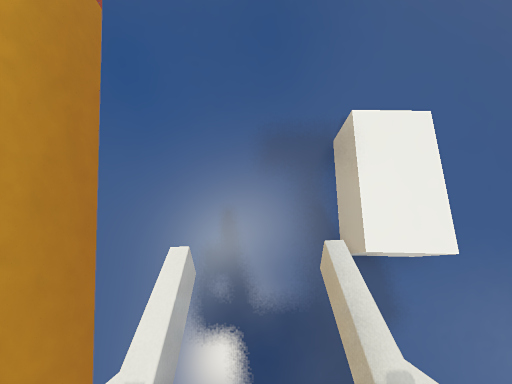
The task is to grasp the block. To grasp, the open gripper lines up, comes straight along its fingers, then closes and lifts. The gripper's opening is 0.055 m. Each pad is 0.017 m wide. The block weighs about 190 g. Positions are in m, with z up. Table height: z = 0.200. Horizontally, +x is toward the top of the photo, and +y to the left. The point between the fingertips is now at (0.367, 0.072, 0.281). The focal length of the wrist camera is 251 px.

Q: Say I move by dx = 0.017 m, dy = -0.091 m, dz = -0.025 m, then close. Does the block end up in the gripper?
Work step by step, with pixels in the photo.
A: Open fingertips: (375, 228) and (476, 223)
Their height above the table: 0.055 m
Way in: clear.
Between the pads: nothing. They close 0.006 m to the side of it.
Answer: No.
